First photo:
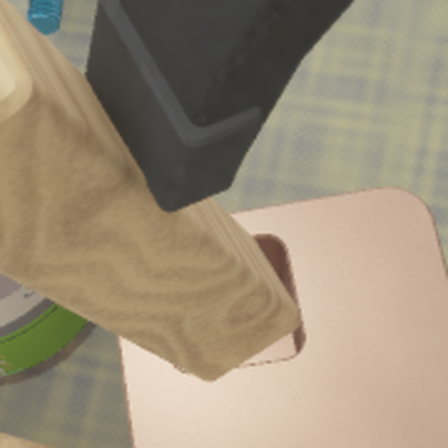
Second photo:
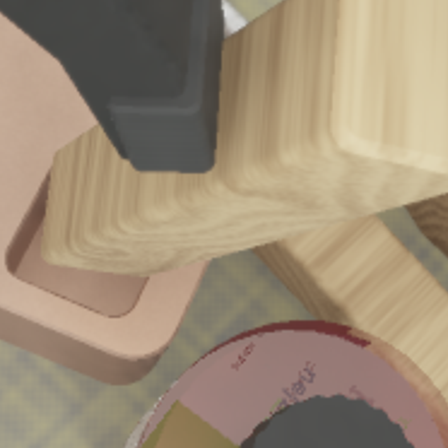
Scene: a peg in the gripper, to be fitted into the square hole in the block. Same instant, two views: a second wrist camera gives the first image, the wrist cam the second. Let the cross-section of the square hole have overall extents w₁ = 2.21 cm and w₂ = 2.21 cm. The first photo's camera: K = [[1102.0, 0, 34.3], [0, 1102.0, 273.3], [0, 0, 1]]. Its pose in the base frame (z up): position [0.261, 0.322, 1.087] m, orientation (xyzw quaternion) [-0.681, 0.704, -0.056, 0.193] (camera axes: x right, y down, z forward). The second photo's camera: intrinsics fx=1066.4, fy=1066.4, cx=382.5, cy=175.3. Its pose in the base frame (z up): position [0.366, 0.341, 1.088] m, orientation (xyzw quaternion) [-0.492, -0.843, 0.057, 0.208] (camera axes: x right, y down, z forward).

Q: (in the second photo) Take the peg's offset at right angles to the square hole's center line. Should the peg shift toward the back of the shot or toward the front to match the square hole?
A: Toward the front
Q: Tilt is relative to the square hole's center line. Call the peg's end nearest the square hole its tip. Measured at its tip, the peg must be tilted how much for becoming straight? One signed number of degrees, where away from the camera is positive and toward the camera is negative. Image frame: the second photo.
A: -3°
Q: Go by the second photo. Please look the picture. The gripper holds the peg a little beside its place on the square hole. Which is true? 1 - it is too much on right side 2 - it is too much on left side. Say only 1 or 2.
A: 1
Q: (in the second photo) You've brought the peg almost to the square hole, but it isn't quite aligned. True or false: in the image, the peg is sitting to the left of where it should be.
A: False
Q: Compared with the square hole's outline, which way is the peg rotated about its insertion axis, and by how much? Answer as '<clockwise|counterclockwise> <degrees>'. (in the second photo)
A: counterclockwise 20
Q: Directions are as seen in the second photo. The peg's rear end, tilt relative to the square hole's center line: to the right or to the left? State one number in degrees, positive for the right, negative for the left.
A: 17
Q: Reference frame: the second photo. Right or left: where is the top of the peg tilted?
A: right
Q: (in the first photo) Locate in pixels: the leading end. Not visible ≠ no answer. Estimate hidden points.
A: [228, 308]
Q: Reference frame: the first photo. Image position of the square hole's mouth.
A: [228, 302]
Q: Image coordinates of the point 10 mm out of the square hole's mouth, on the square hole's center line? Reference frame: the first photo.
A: [226, 283]
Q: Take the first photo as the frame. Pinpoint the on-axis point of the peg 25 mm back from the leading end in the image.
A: [173, 267]
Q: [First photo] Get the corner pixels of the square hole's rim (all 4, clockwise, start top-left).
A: [155, 254], [282, 232], [306, 354], [173, 374]
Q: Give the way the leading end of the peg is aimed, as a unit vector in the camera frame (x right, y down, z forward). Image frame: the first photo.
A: [0.47, 0.26, 0.84]
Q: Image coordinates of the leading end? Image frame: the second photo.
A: [103, 213]
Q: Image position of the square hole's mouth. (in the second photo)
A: [92, 236]
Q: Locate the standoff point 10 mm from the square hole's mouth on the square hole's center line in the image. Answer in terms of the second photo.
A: [95, 221]
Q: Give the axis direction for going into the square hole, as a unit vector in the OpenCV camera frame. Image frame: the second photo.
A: [-0.29, 0.30, 0.91]
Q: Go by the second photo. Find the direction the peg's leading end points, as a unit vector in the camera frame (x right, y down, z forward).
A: [-0.55, 0.18, 0.82]
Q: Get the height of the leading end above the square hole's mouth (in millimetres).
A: 5.8 mm
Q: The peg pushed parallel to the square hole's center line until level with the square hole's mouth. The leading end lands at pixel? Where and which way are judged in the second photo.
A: [101, 222]
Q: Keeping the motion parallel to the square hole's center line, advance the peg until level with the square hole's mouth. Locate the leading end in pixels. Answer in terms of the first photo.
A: [229, 318]
